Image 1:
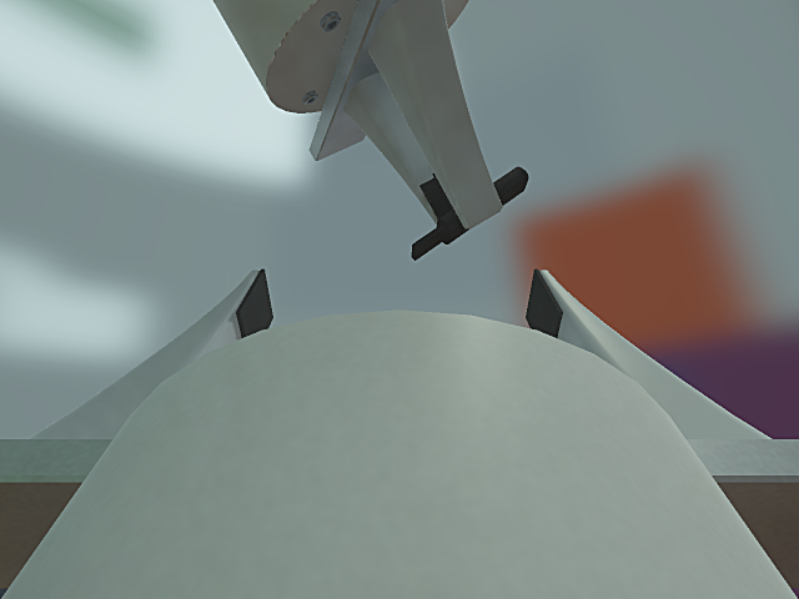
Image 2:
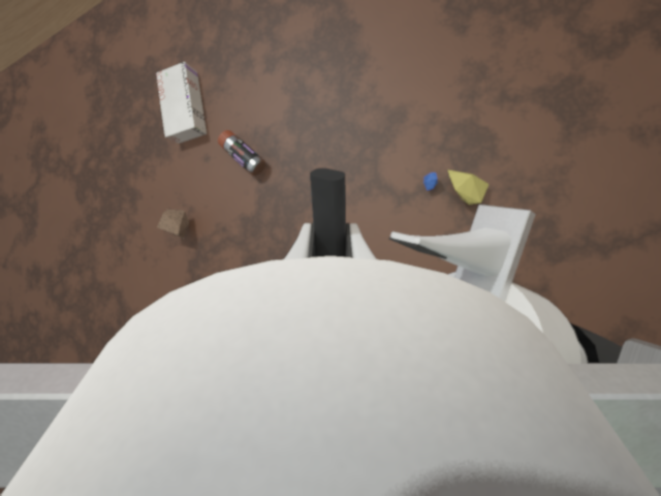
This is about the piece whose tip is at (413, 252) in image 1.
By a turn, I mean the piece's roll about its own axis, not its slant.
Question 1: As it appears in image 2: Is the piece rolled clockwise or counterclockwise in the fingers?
Clockwise
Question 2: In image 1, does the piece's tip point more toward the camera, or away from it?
Toward
